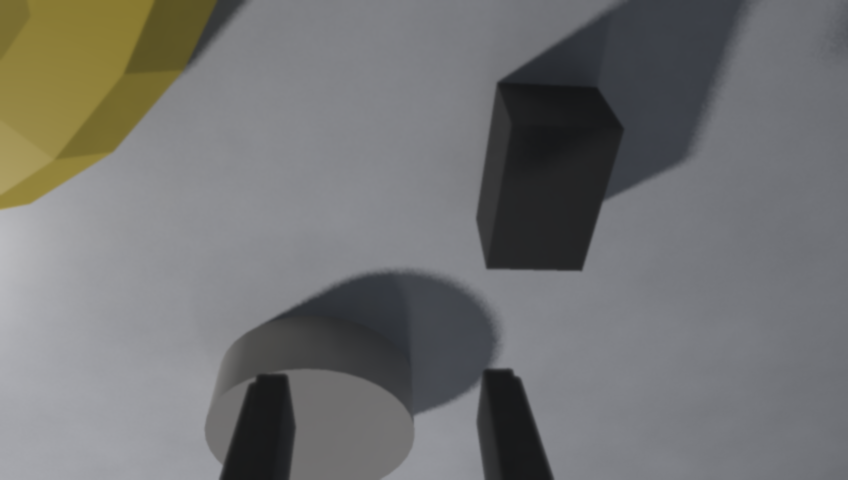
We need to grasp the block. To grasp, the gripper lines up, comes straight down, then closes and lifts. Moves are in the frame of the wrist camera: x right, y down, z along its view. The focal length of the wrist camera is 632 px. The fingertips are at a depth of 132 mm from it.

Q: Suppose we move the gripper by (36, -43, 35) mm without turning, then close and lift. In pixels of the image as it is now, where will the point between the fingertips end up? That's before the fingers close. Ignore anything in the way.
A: (531, 204)

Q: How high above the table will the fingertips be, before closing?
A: 10 mm

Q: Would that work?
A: Yes
